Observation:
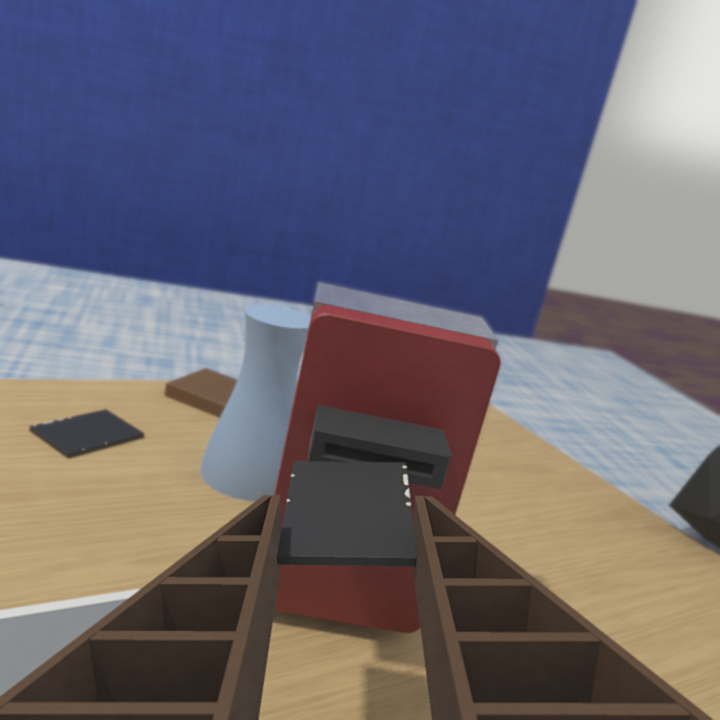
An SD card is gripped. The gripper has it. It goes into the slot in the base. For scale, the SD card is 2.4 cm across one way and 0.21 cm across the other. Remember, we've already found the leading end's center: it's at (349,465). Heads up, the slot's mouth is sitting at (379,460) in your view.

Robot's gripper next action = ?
Swing the SD card's tail end 3.5° toward the viewer, pivoting on its leading end. Twist it 11.7° clockwise, as seen from its tail end. Move the SD card 6.4 mm to the right. Then push it straight in.
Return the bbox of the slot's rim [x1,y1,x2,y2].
[323, 444, 434, 475]
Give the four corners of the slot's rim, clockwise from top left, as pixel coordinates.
(326,444), (434,465), (431,475), (323,454)
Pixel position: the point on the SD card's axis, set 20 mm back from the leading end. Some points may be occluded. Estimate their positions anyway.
(348,520)
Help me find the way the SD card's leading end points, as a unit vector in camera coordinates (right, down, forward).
[0.00, -0.37, 0.93]
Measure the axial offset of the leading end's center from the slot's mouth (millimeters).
2.5
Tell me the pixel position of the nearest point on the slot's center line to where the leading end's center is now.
(379,465)
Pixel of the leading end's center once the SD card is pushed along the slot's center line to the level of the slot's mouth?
(350,460)
